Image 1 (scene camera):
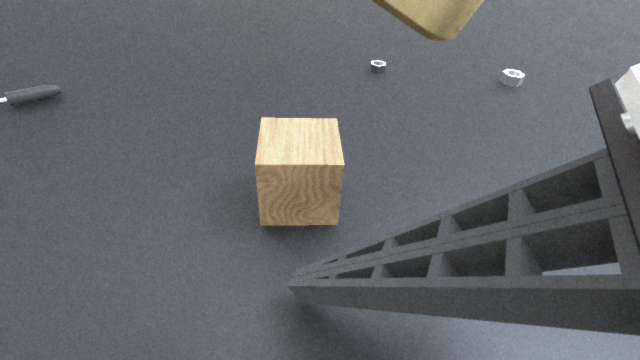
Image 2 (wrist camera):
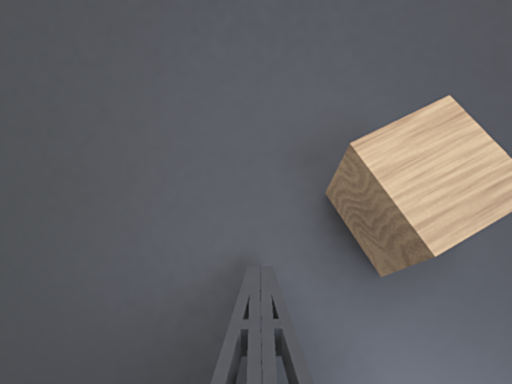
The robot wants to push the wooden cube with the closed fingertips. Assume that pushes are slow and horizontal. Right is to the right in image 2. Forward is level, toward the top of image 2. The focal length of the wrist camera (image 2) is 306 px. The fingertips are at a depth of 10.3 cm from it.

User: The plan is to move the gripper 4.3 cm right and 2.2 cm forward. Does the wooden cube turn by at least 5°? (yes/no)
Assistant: no

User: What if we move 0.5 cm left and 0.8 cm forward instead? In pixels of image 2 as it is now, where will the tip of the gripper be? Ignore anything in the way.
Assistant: (245, 254)

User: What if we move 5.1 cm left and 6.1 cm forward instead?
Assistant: (137, 126)
